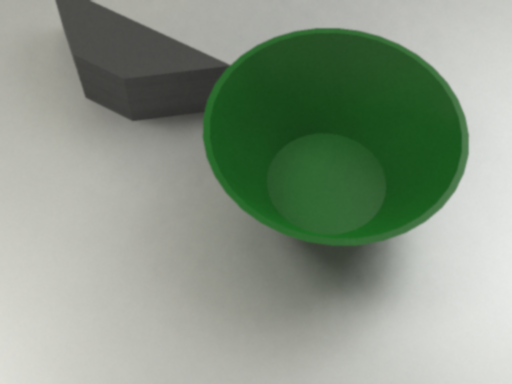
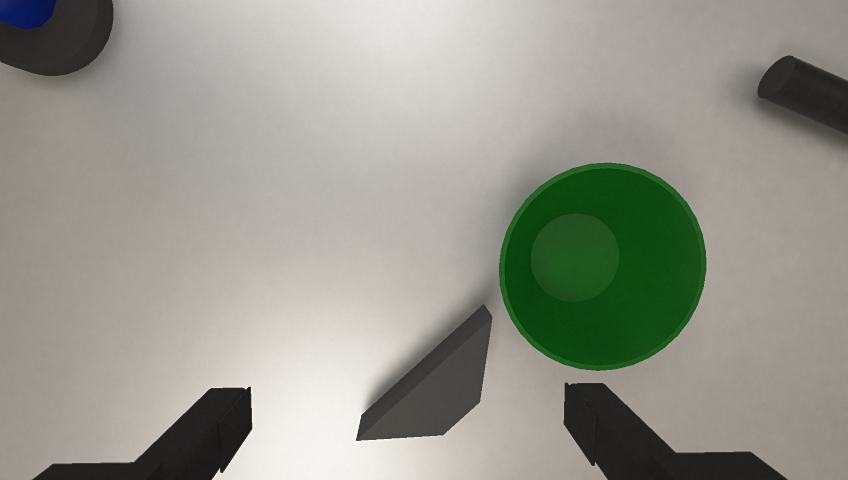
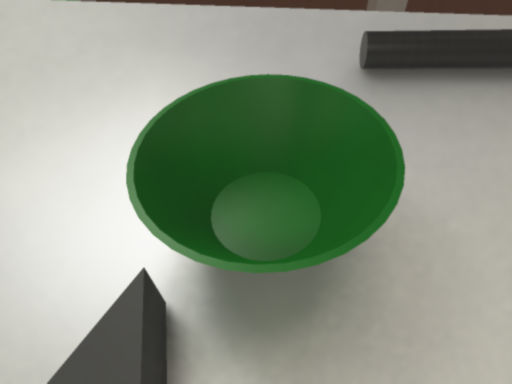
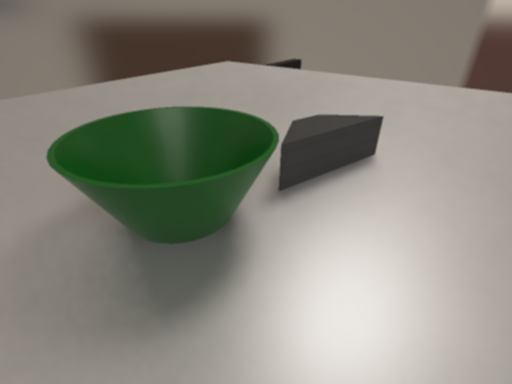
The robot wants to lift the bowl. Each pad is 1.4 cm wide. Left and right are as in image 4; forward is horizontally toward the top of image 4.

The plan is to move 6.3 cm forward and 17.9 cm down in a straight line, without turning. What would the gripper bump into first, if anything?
Nothing
